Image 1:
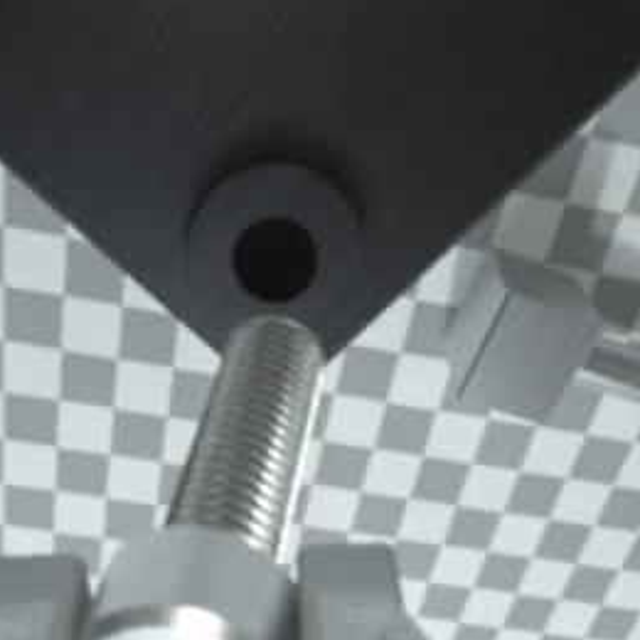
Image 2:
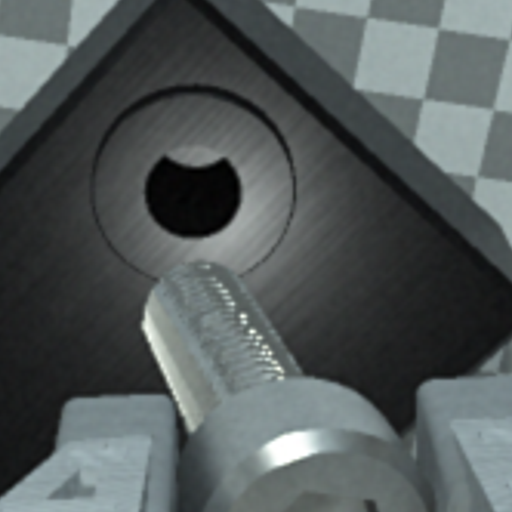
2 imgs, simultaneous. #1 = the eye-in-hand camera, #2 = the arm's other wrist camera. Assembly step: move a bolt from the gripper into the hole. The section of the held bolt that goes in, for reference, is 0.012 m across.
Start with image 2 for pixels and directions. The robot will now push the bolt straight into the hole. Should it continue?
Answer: No. Swing the bolt's tail end 10.1° left and 4.8° away from the camera, pivoting on its tip. Shift the bolt 0.8 mm left and 1.6 mm toward the camera. Then guide it straight in.
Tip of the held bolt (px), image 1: [275, 359]
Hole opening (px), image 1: [274, 261]
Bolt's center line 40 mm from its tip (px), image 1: [208, 587]
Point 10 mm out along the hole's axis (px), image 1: [276, 290]
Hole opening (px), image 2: [193, 193]
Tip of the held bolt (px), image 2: [197, 312]
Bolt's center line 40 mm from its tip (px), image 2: [281, 473]
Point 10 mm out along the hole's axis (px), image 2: [192, 221]
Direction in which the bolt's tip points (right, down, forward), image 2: [-0.18, -0.34, 0.92]
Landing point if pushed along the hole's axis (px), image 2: [199, 205]
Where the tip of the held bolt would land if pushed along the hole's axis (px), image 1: [269, 249]
